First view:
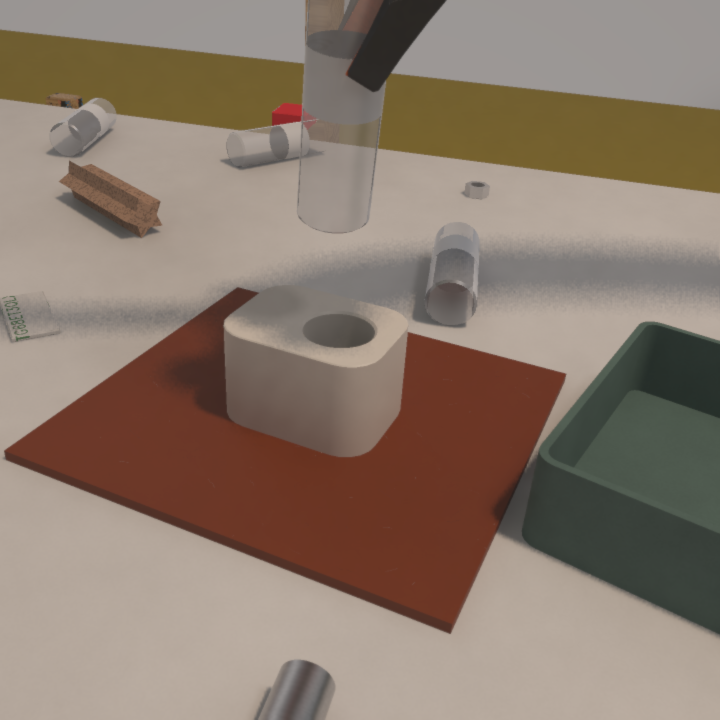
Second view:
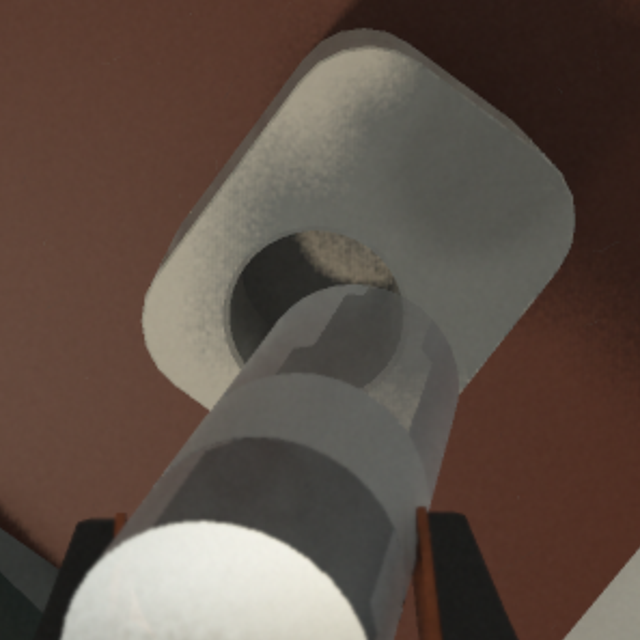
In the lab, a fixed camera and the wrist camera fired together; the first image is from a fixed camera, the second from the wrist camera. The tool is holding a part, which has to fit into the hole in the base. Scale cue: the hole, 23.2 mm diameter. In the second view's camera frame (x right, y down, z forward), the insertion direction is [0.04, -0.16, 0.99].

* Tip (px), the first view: (332, 216)
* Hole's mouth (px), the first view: (338, 328)
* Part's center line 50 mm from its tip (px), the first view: (347, 47)
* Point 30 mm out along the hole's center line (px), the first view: (342, 241)
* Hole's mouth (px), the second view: (316, 317)
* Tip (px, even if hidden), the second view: (359, 379)
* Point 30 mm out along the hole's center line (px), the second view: (314, 383)
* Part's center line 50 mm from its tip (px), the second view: (267, 567)
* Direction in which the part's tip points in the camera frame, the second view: [0.20, -0.17, 0.96]
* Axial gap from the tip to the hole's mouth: 36.0 mm
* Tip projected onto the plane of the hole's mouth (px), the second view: (353, 300)
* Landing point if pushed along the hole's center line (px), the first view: (328, 321)
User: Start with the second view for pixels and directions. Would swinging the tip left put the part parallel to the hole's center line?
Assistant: Yes
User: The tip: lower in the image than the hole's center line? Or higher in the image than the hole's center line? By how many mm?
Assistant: Higher, 2.4 mm
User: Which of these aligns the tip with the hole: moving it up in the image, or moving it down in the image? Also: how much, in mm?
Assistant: Down, 2.4 mm
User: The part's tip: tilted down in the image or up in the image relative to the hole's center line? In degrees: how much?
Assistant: Up, 1°
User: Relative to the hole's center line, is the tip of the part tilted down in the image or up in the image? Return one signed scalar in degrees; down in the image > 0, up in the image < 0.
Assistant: -1
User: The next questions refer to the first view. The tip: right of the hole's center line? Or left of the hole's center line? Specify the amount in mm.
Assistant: Left, 3.3 mm
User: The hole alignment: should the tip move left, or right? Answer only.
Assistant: Right
